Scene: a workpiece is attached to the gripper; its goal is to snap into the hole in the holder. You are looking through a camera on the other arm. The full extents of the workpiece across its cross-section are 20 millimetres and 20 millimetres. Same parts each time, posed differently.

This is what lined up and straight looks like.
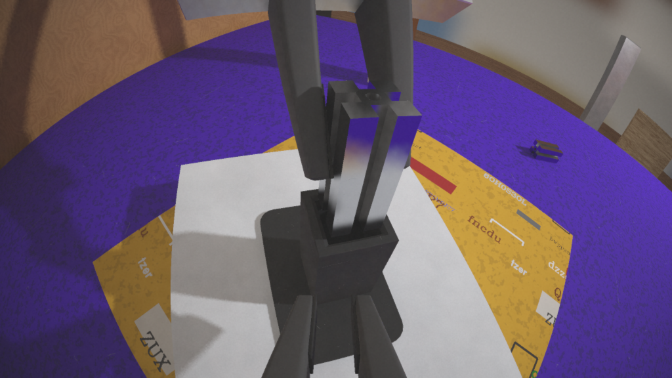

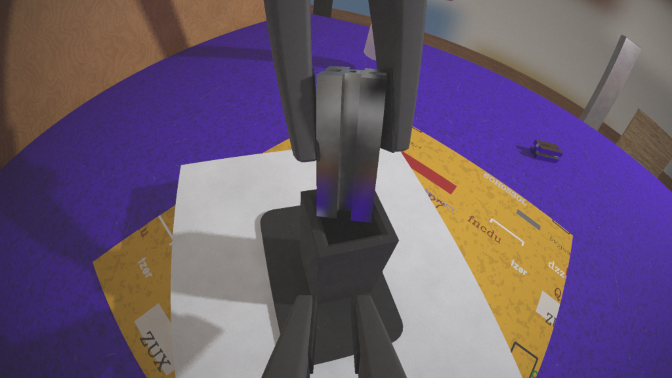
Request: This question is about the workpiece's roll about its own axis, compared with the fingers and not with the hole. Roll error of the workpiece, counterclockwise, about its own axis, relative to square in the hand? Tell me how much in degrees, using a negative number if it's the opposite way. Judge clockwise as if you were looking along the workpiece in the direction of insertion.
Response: -27
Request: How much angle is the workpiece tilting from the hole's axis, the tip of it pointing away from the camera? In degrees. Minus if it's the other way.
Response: -14
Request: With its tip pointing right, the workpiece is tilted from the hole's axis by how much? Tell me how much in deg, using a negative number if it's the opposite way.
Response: 7
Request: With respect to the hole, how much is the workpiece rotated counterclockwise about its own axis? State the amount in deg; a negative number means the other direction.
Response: -27
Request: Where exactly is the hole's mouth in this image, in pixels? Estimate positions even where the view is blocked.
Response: (348, 214)
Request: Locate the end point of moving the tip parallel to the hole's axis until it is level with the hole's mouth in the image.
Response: (346, 209)

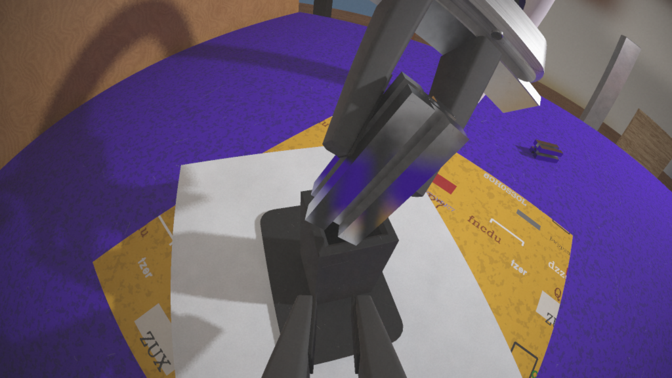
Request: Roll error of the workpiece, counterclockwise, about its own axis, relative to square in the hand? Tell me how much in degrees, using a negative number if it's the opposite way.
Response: -1
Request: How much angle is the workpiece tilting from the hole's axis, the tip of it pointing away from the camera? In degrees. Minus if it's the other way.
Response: -10
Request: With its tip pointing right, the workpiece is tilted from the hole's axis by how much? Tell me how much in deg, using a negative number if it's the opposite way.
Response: -26
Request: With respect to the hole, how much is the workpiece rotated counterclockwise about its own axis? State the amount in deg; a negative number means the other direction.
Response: -24
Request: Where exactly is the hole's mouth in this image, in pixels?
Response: (348, 214)
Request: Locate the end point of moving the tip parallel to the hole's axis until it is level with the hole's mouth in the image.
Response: (331, 228)

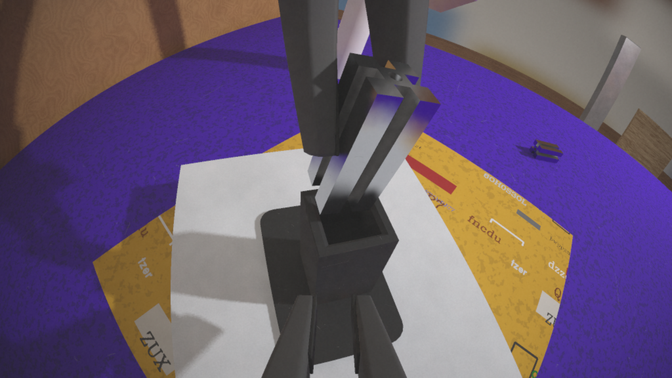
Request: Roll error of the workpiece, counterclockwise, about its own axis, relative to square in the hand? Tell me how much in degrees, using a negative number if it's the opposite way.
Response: -5
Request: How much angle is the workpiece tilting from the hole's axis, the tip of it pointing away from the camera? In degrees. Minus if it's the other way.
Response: 2
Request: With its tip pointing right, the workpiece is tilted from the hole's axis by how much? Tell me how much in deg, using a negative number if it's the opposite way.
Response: -12
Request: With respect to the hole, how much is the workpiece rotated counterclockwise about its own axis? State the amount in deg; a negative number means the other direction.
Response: 1
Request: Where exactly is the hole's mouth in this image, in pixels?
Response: (348, 214)
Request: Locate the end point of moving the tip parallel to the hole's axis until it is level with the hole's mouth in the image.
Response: (335, 205)

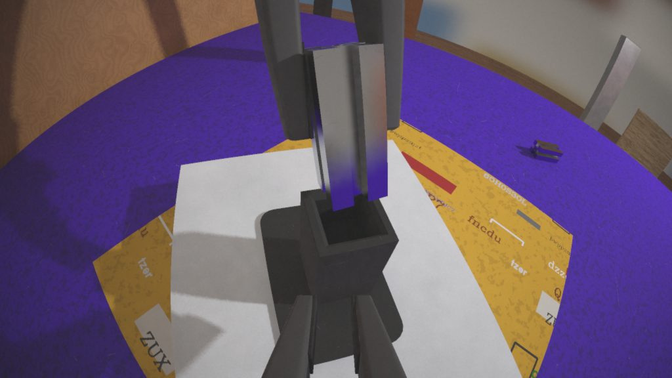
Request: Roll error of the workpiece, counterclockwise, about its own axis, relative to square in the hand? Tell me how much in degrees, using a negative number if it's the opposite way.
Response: -1
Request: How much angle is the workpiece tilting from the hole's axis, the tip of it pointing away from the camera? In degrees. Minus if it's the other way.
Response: -13
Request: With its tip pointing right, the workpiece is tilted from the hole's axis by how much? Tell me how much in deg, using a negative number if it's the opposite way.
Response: 14
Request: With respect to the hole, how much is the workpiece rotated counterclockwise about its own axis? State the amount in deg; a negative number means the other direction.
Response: 2
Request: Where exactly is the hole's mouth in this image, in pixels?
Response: (348, 214)
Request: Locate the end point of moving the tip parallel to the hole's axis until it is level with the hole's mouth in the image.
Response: (346, 211)

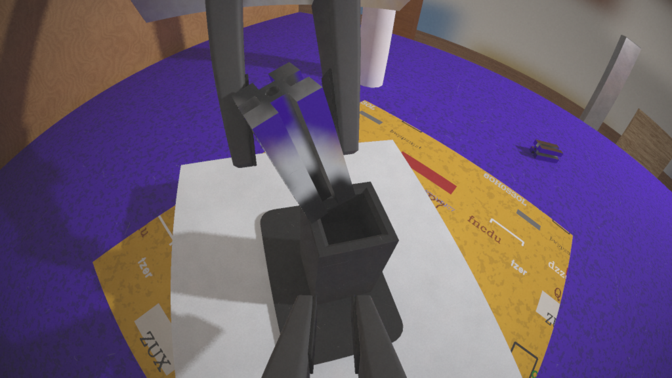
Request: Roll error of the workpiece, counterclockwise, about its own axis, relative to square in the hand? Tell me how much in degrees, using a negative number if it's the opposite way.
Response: 17
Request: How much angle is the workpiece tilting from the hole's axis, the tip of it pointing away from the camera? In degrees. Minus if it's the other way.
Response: 11
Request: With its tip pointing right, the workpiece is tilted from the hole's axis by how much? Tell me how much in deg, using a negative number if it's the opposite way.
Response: 17
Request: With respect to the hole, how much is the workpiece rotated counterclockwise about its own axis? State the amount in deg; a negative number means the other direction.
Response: 16
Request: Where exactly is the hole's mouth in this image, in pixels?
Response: (348, 214)
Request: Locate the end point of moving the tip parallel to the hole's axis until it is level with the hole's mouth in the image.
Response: (319, 199)

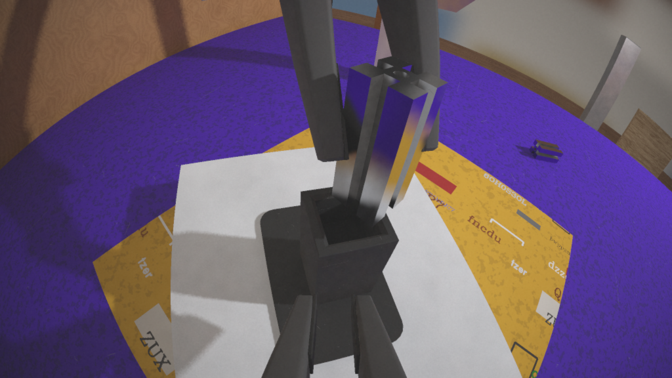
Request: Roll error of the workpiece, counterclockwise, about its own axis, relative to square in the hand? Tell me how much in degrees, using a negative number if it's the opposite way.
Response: 30
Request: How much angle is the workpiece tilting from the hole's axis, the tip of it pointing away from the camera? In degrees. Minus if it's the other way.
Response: 0
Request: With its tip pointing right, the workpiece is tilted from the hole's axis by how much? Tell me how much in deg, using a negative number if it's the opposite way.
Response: 0
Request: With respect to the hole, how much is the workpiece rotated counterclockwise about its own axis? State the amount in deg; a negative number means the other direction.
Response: 30
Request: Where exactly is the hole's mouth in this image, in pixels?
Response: (348, 214)
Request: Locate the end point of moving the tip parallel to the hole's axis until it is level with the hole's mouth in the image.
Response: (364, 210)
